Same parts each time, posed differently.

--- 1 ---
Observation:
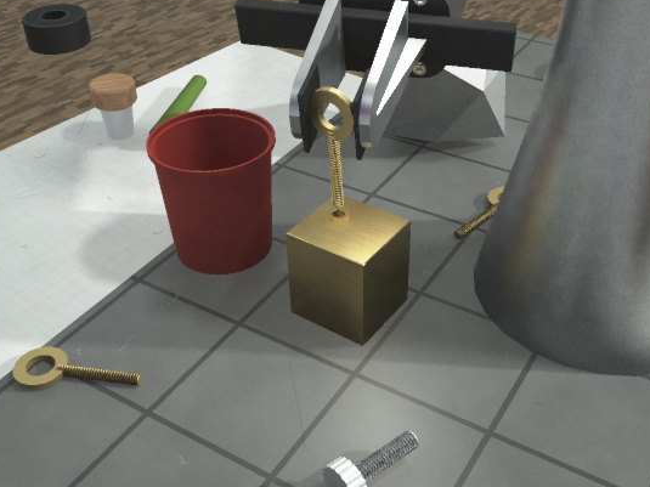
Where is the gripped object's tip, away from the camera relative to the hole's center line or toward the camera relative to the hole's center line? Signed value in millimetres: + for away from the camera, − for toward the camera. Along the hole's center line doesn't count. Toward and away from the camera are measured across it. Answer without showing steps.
-2.4
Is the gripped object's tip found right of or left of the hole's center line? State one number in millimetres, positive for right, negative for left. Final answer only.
-0.1
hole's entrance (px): (338, 213)
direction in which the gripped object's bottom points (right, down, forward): [0.06, 0.79, 0.61]

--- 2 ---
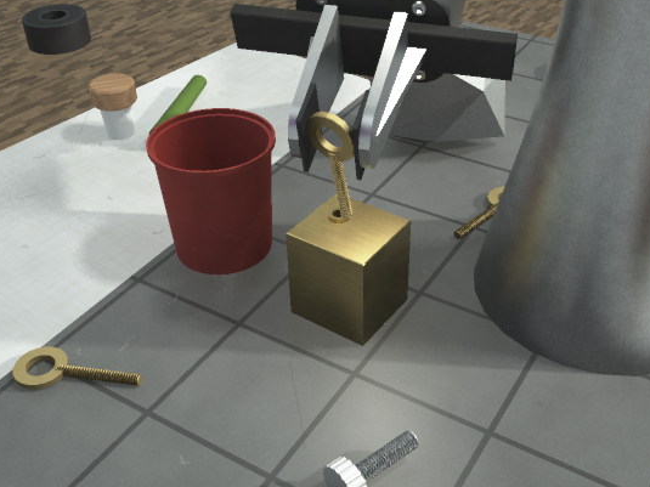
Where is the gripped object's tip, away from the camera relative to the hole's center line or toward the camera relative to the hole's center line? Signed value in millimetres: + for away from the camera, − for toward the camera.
-2.2
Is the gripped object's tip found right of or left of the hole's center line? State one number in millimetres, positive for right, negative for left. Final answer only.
2.9
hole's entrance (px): (338, 213)
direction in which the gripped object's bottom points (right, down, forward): [0.15, 0.68, 0.72]

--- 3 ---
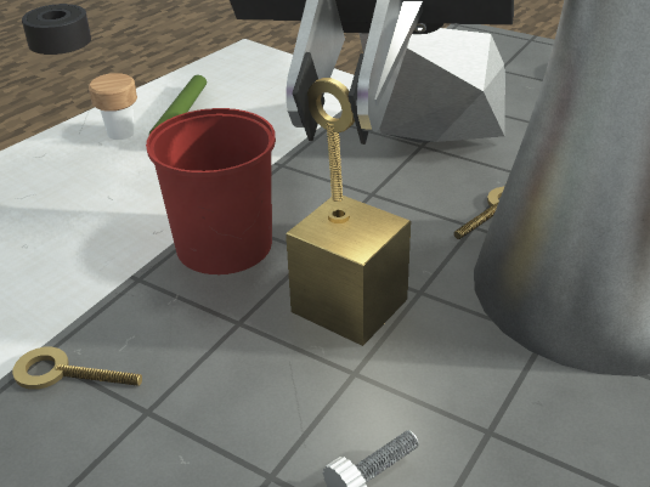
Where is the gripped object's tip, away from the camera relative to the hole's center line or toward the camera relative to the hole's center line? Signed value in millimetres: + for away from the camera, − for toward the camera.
-1.3
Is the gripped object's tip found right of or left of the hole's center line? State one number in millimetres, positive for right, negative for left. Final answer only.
-0.4
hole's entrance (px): (338, 213)
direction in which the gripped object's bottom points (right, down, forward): [0.06, 0.81, 0.59]

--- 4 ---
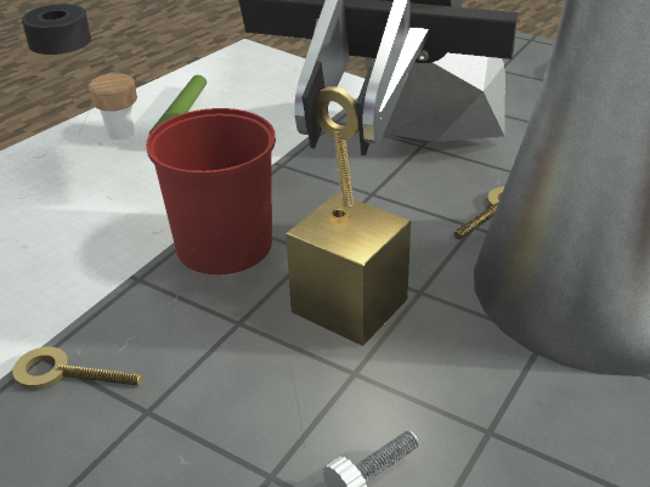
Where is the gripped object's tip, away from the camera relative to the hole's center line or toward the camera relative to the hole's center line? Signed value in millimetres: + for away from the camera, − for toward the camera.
2.9
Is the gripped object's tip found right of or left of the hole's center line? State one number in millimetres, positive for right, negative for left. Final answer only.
3.3
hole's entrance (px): (338, 213)
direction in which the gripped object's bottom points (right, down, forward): [0.11, 0.81, 0.57]

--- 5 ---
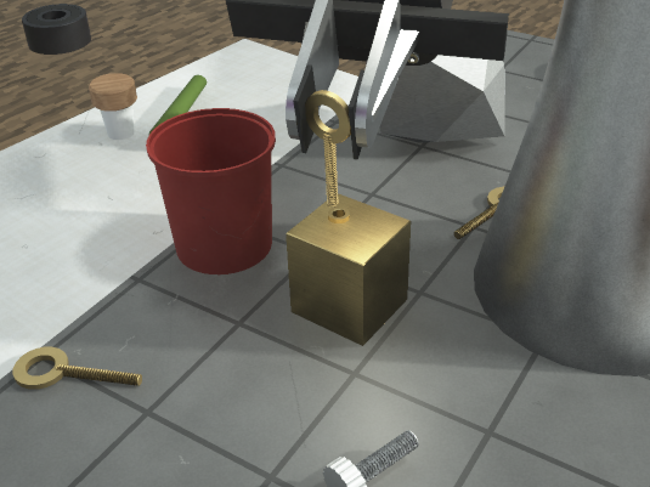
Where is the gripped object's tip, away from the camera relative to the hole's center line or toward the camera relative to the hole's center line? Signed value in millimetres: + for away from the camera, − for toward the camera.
1.9
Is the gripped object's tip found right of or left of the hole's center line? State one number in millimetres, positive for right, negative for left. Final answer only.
-2.0
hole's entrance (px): (338, 213)
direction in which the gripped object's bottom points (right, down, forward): [0.04, 0.76, 0.65]

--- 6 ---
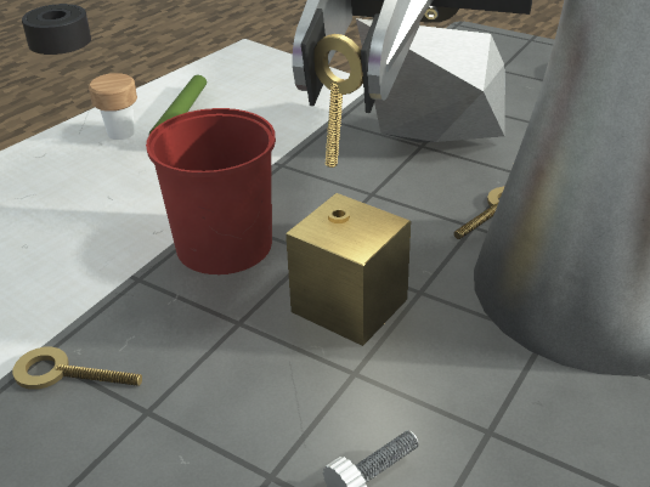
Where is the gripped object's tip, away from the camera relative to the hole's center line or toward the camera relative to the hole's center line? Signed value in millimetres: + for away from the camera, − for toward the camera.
-8.2
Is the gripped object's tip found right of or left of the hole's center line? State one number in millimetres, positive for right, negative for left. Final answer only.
-2.1
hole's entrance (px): (338, 213)
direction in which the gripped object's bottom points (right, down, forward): [-0.07, 0.77, 0.63]

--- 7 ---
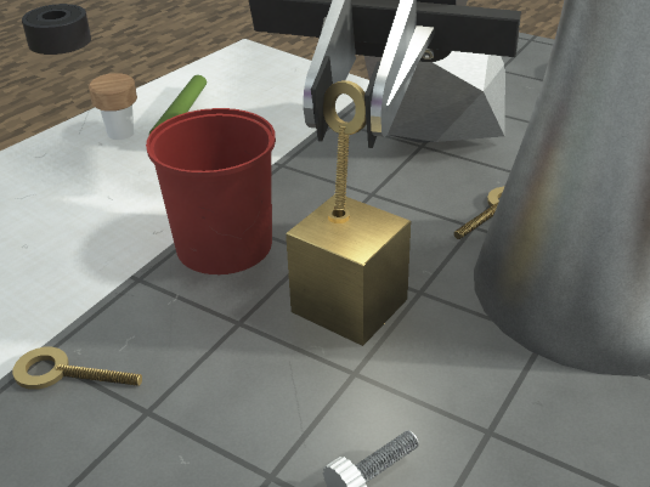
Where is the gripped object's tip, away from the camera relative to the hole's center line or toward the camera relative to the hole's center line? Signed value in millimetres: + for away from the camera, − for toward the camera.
1.0
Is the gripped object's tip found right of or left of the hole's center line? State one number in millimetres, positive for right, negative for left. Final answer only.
0.4
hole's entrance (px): (338, 213)
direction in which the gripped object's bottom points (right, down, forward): [-0.05, 0.94, 0.34]

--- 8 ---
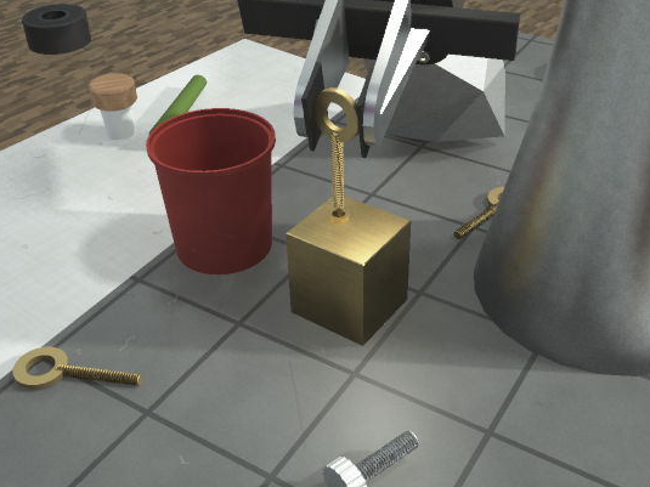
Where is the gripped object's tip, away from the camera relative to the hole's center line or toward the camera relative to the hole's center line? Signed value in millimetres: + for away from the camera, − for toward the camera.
0.0
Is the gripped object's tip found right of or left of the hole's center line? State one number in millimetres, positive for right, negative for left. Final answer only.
0.0
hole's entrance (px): (338, 213)
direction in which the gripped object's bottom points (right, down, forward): [0.02, 0.80, 0.60]
